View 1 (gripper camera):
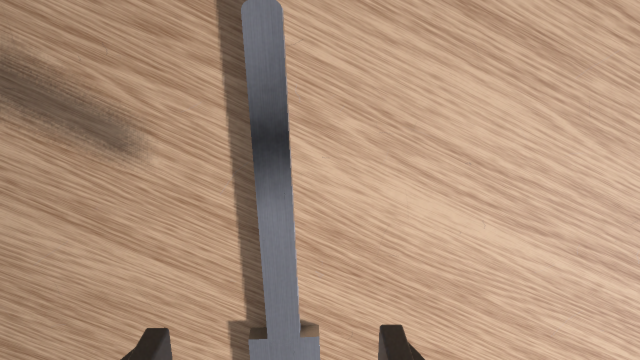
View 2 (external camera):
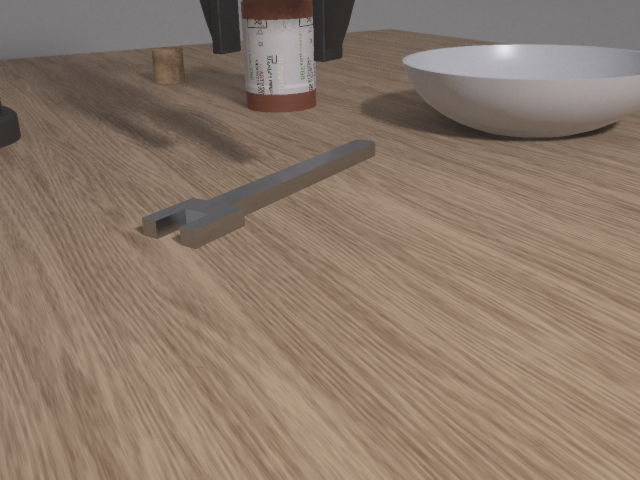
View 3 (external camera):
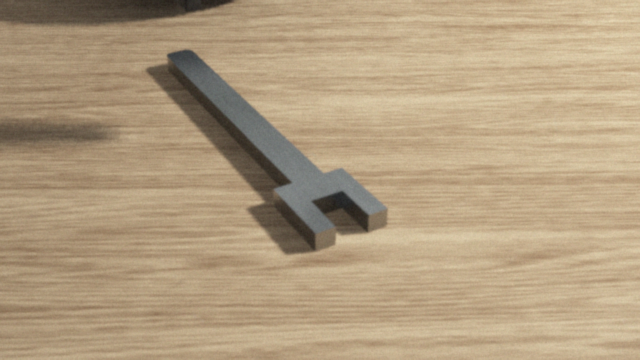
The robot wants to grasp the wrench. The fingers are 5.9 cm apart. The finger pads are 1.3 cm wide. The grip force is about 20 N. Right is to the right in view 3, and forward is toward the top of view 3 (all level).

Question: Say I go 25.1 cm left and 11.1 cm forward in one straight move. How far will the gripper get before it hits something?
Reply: About 20.5 cm
